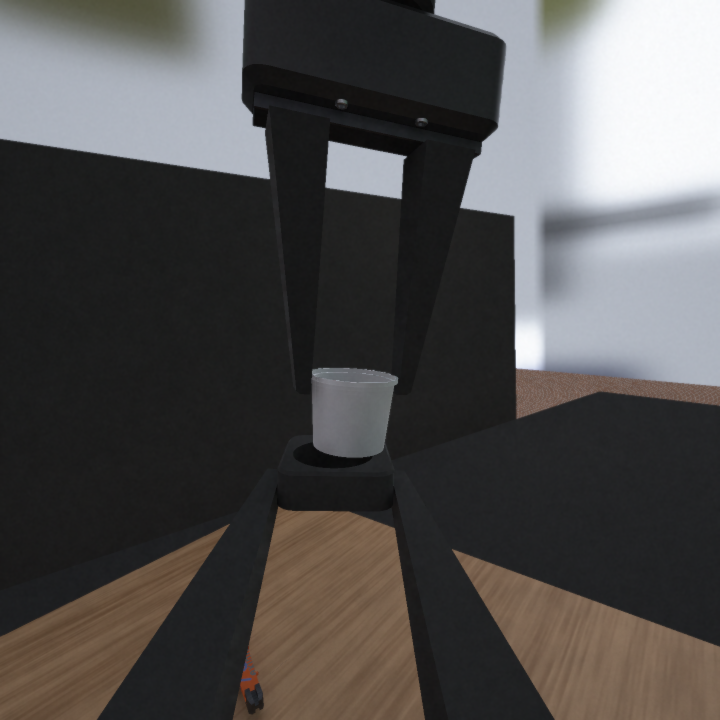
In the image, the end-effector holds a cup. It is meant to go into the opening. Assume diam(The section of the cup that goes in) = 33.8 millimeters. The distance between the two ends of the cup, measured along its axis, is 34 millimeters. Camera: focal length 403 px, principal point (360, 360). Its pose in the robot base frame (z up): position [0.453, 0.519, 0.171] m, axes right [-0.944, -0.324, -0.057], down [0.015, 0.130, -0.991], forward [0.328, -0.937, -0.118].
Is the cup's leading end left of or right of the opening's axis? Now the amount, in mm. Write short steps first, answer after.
Leading end at (348, 444), opening at (333, 453)
Gap along the axis ≈ 0.8 mm
Pushed straight in, it lands at (348, 446)
Its miss has a component of 15.0 px right
Scale that way ≈ 2.14 px/mm
Offset = 15.0 / 2.14 = 7.0 mm
Final answer: 7.0 mm right
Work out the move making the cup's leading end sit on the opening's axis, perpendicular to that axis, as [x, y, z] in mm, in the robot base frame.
[3.1, 11.4, 0.6]
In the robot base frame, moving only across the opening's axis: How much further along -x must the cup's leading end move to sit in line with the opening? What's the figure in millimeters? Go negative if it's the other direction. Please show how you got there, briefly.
Move right ≈ -7.0 mm, along [-0.93, -0.36, -0.09]
Move farther from the camera ≈ -9.6 mm, along [0.36, -0.93, 0.00]
x: -7.0 × -0.93 + -9.6 × 0.36 = 3.1 mm
Final answer: -3.1
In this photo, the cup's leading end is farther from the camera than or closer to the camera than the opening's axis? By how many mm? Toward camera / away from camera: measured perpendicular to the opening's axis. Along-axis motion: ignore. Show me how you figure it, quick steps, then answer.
Leading end at (348, 444), opening at (333, 453)
Gap along the axis ≈ 0.8 mm
Pushed straight in, it lands at (348, 446)
Its miss has a component of 6.9 px farther from the camera
Scale that way ≈ 0.72 px/mm
Offset = 6.9 / 0.72 = 9.6 mm
Final answer: 9.6 mm farther
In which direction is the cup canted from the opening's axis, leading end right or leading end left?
Left
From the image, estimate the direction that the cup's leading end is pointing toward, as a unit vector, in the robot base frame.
[0.12, 0.04, -0.99]
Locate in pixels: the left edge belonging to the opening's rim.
(293, 452)
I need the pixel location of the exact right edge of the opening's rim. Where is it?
(373, 453)
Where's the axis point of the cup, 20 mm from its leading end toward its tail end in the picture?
(351, 404)
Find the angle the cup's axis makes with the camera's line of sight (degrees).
71
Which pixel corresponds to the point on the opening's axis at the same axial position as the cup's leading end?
(333, 451)
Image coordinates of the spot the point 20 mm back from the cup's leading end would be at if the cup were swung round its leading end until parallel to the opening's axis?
(349, 403)
